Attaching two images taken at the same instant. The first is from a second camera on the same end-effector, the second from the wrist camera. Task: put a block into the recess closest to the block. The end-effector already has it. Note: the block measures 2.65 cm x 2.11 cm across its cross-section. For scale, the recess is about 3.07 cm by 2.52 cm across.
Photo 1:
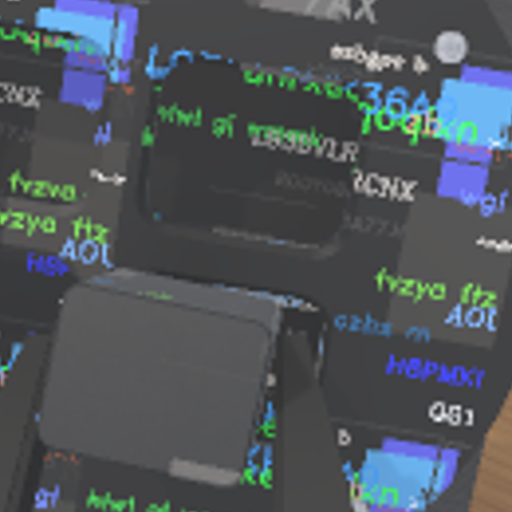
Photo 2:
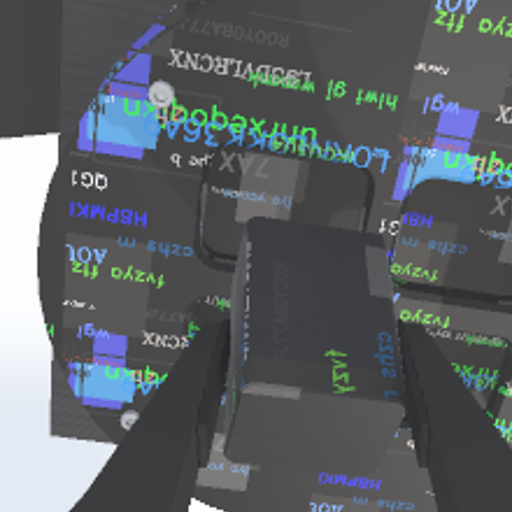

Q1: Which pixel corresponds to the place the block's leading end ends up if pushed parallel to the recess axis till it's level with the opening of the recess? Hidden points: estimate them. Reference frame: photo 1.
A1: (187, 331)

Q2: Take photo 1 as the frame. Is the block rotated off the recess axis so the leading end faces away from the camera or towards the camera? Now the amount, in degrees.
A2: 14 degrees away

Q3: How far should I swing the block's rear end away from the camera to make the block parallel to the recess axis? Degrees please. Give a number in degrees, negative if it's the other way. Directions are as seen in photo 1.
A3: 14

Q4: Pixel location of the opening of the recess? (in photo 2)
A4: (282, 217)

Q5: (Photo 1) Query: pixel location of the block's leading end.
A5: (182, 352)

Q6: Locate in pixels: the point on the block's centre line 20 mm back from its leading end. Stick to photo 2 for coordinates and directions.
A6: (309, 343)

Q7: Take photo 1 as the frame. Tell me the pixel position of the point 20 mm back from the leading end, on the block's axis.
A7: (169, 367)

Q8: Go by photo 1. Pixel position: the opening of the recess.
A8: (217, 366)

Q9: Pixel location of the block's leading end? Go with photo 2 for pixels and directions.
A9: (307, 265)

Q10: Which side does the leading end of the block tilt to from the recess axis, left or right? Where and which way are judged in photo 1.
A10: Right

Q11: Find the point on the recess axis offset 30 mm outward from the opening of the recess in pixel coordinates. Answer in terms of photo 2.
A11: (280, 295)

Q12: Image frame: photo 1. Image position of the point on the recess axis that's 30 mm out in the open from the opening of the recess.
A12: (206, 443)

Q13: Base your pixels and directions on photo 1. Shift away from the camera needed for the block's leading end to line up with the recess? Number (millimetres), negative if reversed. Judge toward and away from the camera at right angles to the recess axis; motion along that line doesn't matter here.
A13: 4.7

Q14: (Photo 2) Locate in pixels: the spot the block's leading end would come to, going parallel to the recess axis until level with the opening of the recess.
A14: (306, 243)

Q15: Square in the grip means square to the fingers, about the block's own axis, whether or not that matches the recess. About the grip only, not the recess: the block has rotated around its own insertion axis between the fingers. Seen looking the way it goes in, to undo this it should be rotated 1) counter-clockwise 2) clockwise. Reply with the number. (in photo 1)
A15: 1

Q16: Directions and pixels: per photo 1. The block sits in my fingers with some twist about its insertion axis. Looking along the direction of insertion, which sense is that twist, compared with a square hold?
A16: Clockwise

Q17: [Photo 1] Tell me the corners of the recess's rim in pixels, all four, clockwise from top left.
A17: (131, 273), (329, 306), (300, 455), (109, 423)
